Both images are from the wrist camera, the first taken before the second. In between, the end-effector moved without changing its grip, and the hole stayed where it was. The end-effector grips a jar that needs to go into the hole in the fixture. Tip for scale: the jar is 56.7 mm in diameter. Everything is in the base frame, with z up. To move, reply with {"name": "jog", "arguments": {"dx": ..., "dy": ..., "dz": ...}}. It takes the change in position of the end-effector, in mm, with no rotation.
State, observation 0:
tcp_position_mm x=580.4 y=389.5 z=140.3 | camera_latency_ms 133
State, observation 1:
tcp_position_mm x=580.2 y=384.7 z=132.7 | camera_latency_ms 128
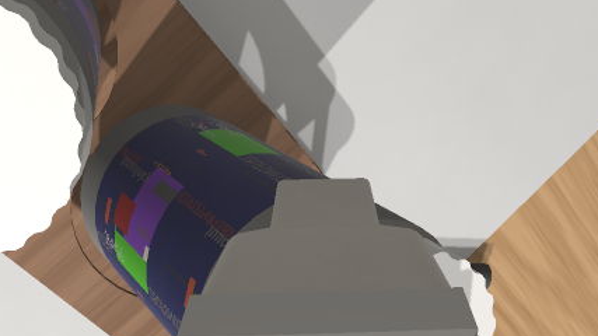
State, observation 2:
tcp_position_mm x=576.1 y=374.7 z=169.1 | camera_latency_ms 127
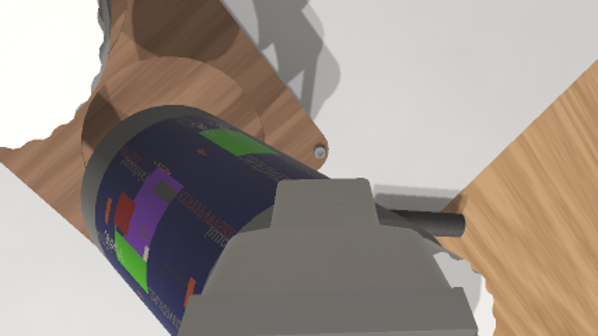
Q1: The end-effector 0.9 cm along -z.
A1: {"name": "jog", "arguments": {"dx": 0.0, "dy": 0.0, "dz": -9.0}}

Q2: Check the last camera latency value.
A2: 127 ms

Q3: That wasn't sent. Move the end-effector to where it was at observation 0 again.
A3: {"name": "jog", "arguments": {"dx": 4.3, "dy": 14.8, "dz": -28.8}}
